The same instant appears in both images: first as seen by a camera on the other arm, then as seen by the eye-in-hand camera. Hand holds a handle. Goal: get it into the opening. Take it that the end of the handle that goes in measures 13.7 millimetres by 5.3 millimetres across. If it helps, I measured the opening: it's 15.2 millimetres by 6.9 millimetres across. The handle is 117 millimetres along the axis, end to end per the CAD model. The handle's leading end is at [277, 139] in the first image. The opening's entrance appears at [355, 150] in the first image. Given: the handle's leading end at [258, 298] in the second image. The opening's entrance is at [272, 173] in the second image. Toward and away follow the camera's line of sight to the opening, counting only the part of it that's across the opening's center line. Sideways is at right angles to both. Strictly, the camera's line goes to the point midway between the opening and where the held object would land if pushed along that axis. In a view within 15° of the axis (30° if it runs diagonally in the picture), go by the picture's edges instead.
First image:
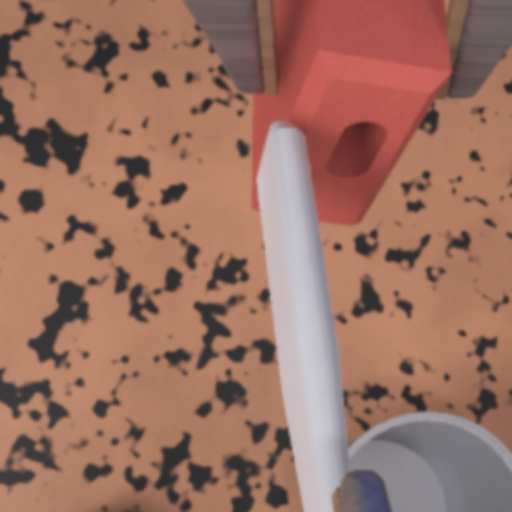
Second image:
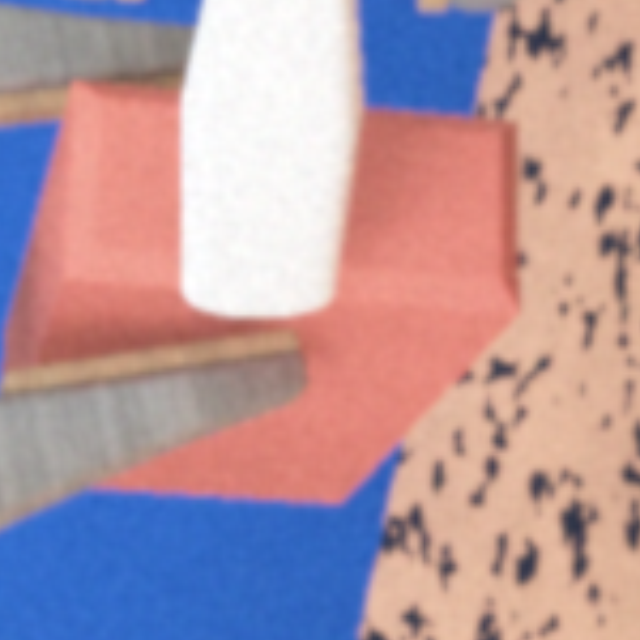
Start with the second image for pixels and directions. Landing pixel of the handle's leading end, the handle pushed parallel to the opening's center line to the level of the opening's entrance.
[256, 301]

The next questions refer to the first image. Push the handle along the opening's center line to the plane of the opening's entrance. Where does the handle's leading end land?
[277, 135]

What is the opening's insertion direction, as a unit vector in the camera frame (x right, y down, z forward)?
[-0.03, -0.88, 0.47]

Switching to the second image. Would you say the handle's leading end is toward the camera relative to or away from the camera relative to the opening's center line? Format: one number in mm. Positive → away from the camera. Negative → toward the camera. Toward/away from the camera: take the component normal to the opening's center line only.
-12

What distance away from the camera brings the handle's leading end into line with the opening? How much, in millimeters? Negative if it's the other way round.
12

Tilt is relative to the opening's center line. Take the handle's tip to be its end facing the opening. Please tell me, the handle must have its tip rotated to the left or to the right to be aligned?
To the left.

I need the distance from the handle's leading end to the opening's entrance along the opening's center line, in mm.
1

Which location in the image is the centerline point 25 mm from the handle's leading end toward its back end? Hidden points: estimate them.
[266, 185]

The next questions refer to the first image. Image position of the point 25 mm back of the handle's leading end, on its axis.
[296, 278]

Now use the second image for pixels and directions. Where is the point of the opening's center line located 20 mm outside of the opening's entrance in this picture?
[314, 93]

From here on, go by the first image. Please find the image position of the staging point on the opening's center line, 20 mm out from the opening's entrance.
[360, 267]
